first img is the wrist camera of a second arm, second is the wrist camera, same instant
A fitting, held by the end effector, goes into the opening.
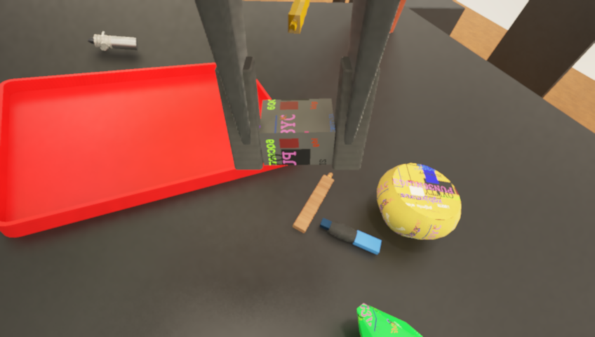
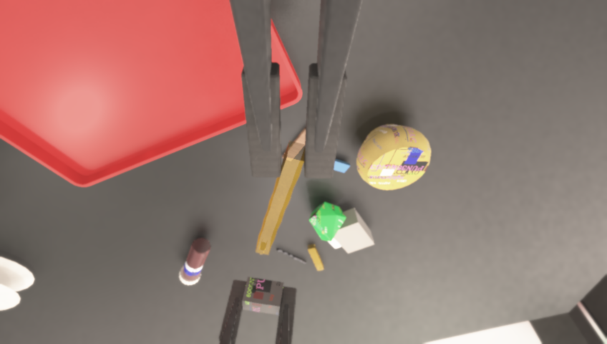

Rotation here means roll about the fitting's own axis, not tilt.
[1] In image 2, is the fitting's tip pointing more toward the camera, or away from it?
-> away
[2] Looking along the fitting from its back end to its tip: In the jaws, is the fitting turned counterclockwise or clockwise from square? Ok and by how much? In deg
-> clockwise, 4°
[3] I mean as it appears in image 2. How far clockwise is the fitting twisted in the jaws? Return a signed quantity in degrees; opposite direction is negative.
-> 4
